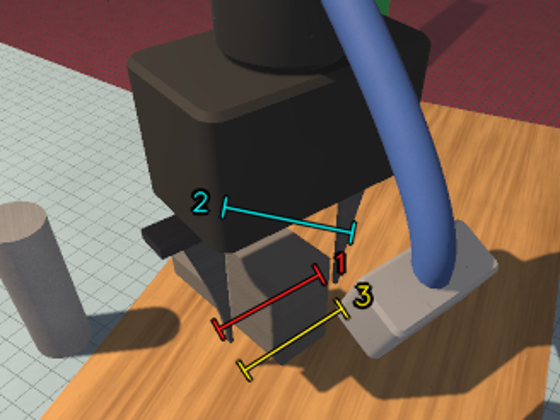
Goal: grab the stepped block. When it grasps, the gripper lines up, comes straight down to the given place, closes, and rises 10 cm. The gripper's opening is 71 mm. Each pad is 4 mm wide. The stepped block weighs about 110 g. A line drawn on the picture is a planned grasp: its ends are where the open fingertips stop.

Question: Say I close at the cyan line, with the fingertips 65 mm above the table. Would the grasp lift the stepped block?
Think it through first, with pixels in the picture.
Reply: Open fingertips: [224, 207] and [352, 232]
Way in: clear.
Between the pads: nothing. They close 5 mm short of it.
Answer: No.
